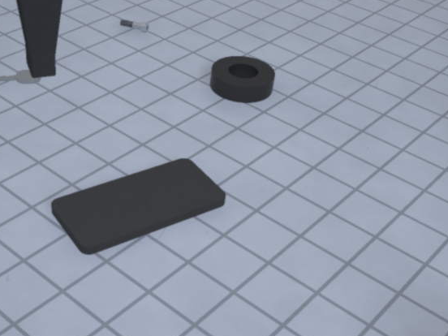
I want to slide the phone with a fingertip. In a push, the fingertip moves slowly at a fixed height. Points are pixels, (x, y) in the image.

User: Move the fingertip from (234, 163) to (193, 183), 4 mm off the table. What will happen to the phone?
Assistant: It slides along with almost no turn.
